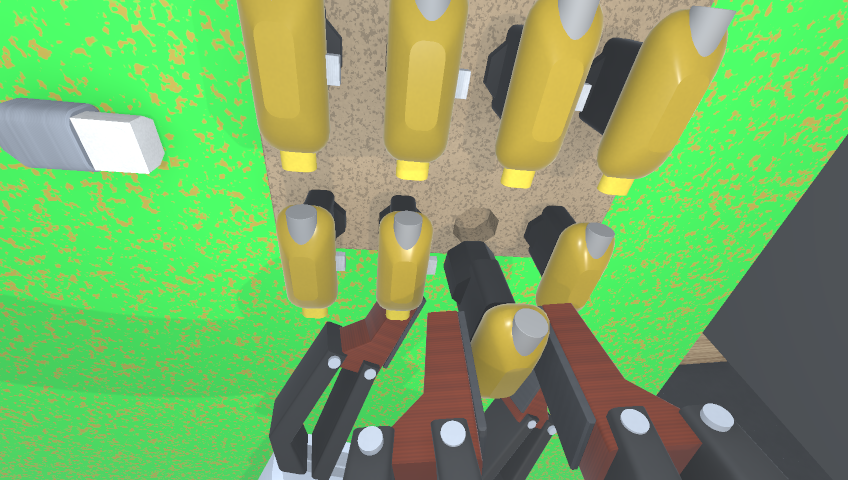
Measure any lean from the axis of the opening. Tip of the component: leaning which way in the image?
Left

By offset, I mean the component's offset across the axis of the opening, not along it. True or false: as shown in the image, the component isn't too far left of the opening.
False

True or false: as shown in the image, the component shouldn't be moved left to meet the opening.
True

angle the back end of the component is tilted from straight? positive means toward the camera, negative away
-8°

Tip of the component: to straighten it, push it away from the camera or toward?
Away
